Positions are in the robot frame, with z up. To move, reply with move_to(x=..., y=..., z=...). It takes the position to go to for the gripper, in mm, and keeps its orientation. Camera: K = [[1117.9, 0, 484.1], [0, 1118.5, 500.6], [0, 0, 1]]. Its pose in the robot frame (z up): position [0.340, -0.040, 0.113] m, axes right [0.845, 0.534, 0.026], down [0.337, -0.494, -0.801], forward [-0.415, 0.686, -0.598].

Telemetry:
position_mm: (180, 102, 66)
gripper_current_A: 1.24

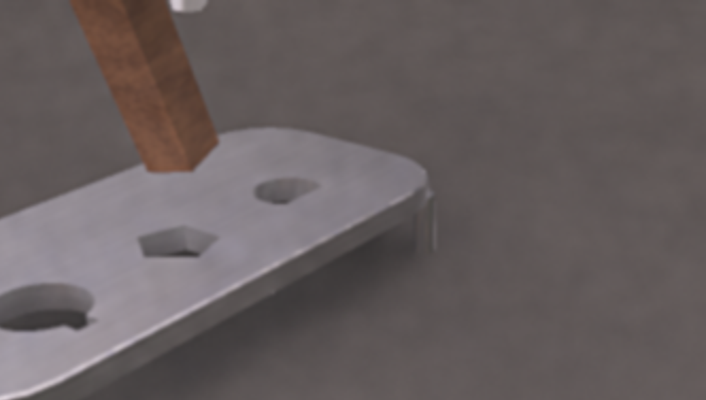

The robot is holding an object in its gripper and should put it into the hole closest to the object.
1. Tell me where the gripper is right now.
(180, 102, 66)

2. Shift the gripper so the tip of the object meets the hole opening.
move_to(x=180, y=97, z=50)
